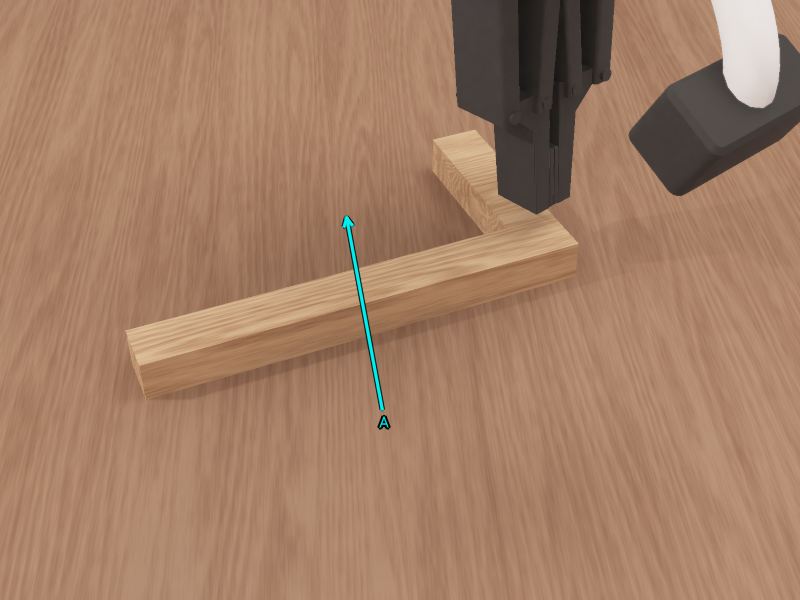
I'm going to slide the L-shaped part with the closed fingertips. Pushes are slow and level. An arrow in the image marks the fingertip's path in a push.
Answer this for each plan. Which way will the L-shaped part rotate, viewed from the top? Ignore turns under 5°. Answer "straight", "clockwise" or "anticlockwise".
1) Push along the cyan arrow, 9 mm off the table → clockwise
